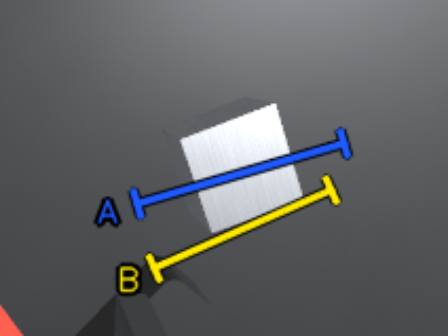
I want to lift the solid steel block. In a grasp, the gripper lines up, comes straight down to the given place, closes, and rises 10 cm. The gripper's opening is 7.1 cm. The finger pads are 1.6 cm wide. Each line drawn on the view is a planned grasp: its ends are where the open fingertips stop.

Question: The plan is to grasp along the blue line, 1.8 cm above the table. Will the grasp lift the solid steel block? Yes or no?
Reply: Yes
